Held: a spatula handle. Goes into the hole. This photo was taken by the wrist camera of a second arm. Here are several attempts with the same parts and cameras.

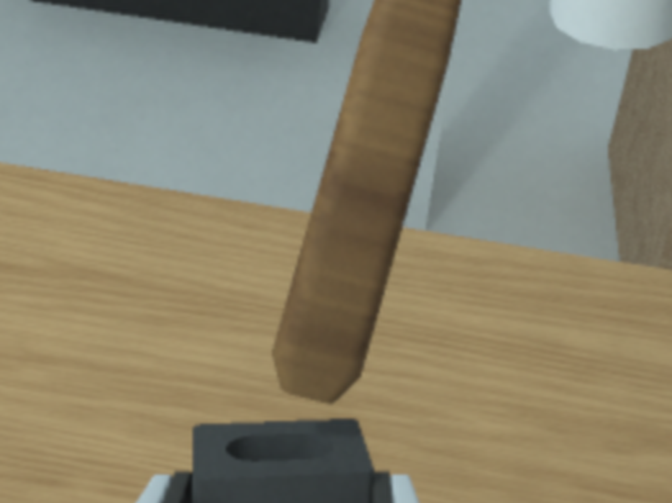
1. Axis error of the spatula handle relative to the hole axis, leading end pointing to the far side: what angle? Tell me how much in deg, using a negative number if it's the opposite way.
-7
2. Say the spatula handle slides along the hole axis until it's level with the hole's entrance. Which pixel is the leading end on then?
(307, 445)
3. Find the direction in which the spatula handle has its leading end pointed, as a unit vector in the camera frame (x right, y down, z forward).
[-0.27, 0.96, -0.04]

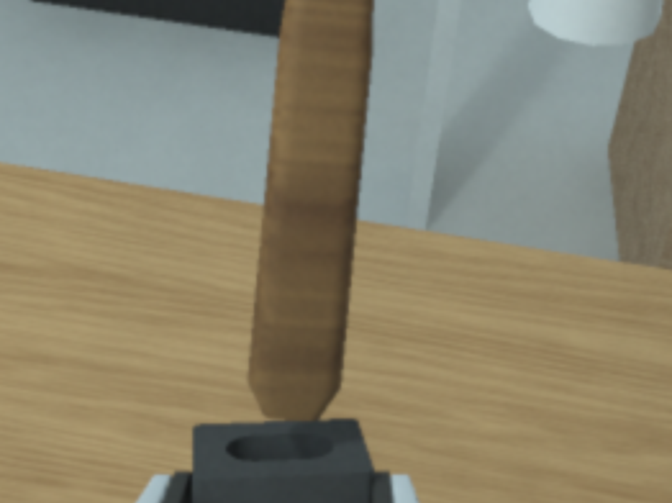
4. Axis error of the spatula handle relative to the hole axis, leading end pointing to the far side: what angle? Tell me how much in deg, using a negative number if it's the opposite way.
-4
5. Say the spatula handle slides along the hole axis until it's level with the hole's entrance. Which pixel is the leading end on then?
(291, 451)
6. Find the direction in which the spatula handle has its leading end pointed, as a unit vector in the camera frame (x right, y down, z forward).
[-0.09, 1.00, 0.02]

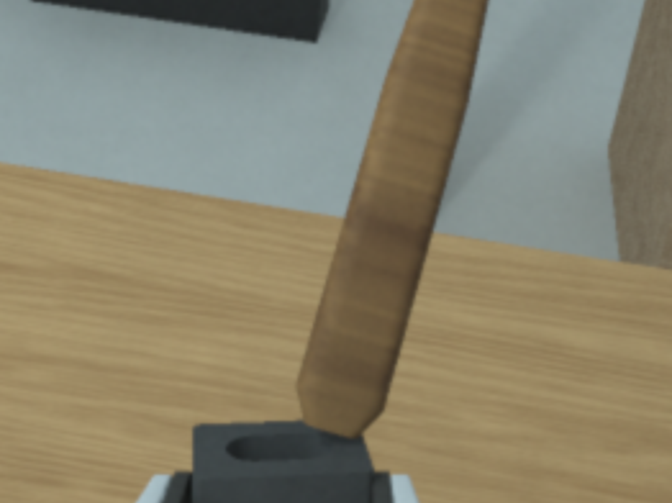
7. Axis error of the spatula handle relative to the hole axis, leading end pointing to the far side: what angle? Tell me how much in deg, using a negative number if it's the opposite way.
-16
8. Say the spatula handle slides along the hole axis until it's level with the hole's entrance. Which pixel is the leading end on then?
(330, 443)
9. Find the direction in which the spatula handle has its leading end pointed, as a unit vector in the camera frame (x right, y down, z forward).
[-0.28, 0.94, -0.18]

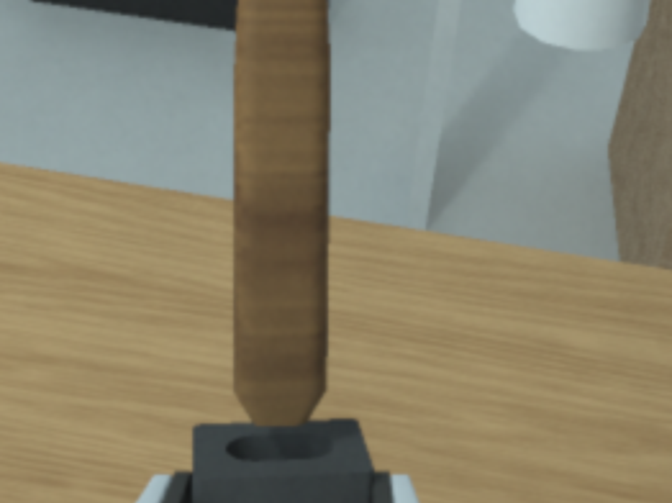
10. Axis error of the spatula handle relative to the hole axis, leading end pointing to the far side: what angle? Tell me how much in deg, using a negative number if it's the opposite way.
0
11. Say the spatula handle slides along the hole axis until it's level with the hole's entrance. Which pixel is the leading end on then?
(280, 446)
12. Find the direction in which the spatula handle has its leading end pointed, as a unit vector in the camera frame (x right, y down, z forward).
[-0.01, 1.00, 0.10]

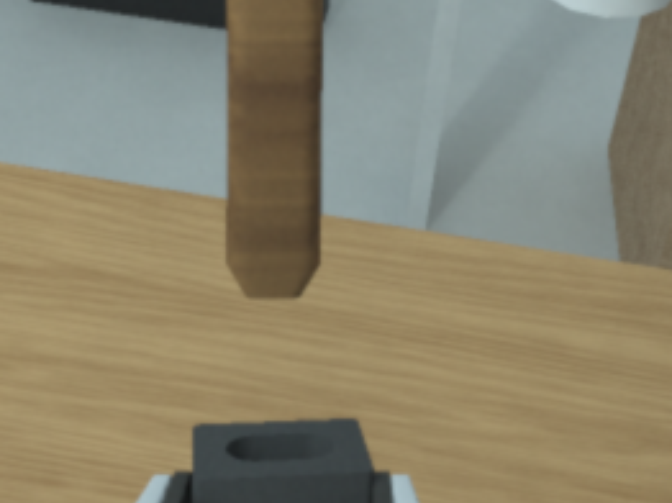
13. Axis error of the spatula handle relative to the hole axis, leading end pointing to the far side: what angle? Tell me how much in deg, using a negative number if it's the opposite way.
0
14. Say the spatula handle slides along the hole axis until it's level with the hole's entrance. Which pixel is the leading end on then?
(272, 442)
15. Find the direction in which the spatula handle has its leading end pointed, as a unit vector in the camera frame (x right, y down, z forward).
[-0.01, 1.00, 0.10]

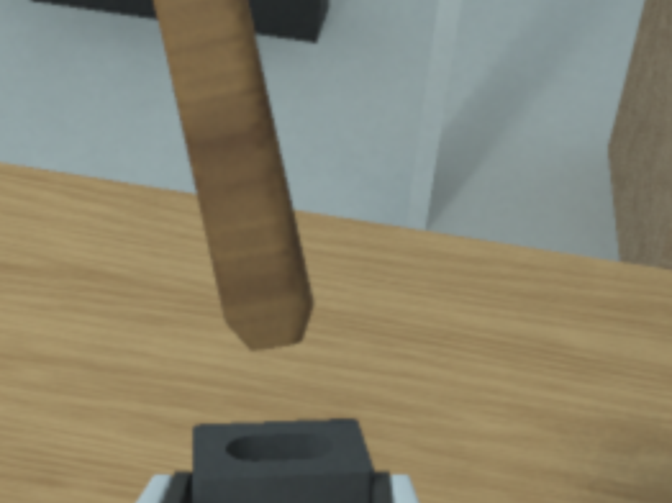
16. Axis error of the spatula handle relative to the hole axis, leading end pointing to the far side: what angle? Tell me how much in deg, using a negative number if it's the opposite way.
-5
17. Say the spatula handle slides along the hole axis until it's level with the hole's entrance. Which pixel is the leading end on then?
(275, 444)
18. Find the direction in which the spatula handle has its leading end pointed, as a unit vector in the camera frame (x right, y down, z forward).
[0.21, 0.98, 0.02]

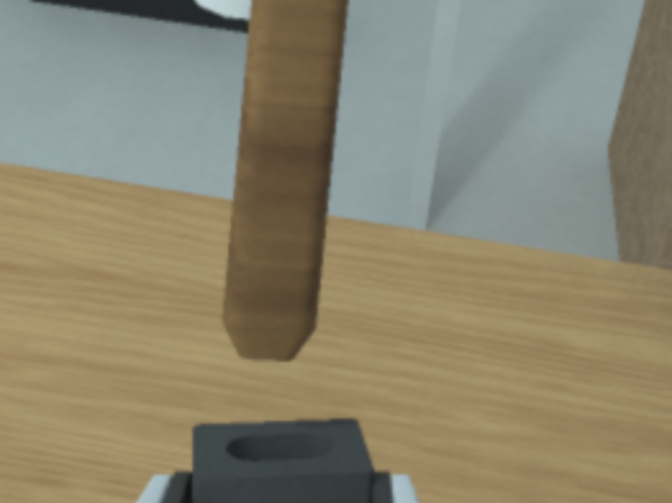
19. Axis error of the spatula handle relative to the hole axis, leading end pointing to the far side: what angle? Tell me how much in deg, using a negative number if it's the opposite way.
-1
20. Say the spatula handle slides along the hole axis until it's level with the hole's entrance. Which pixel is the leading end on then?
(265, 447)
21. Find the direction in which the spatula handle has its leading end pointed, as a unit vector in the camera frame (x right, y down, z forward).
[-0.10, 0.99, 0.08]

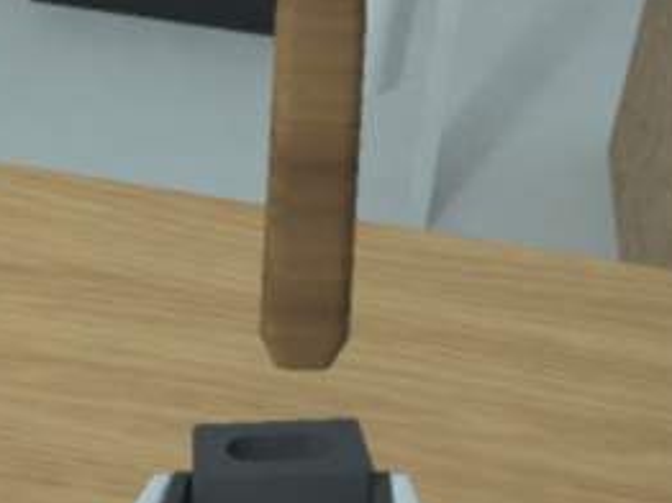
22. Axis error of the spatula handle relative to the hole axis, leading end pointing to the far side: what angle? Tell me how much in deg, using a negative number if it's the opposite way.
-4
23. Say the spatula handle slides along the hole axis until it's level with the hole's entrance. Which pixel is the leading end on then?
(302, 429)
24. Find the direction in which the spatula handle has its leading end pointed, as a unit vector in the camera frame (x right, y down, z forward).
[-0.05, 1.00, 0.02]
